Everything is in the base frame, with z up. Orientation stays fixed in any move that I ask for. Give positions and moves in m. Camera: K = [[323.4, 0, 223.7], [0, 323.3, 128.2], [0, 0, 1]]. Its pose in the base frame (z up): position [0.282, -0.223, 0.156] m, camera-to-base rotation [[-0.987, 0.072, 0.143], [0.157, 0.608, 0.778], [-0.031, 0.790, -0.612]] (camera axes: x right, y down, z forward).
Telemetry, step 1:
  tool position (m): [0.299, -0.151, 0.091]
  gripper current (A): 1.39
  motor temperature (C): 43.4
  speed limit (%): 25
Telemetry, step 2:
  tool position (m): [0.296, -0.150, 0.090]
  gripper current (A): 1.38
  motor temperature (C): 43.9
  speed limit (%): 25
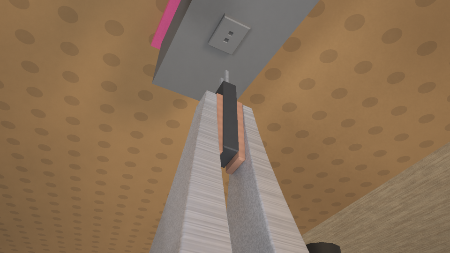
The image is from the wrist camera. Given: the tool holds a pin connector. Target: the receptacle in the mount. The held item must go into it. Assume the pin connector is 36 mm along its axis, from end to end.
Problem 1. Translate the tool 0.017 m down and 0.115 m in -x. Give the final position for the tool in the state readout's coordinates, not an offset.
[0.181, -0.150, 0.073]
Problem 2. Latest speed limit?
25%
